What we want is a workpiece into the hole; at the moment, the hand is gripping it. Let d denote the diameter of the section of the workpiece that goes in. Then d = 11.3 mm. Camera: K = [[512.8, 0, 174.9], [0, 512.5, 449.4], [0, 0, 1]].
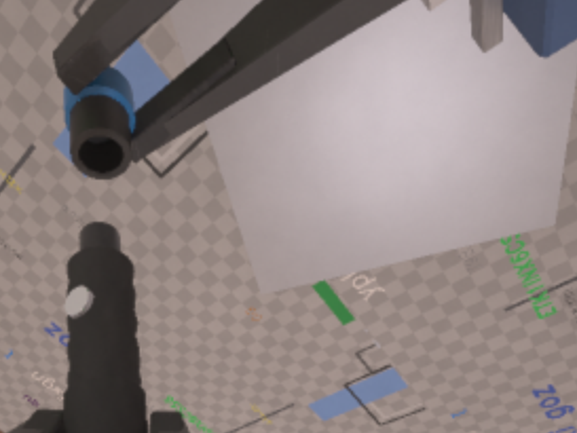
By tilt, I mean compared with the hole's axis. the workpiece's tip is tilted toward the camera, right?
no
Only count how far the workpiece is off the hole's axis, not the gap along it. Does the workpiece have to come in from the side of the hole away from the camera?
No
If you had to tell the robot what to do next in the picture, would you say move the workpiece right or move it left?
I'd say move it right.
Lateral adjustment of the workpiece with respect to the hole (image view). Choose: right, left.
Right
